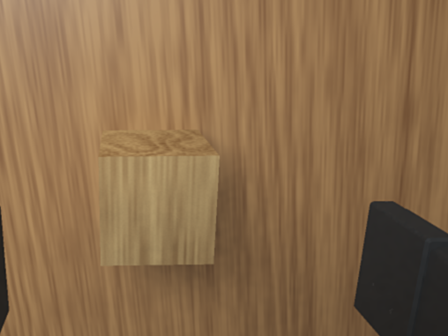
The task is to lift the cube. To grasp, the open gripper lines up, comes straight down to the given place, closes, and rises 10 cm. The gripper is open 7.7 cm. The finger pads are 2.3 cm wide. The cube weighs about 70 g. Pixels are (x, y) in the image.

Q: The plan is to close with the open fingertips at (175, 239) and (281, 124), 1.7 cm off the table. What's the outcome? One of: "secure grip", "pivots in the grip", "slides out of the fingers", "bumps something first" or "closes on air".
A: bumps something first
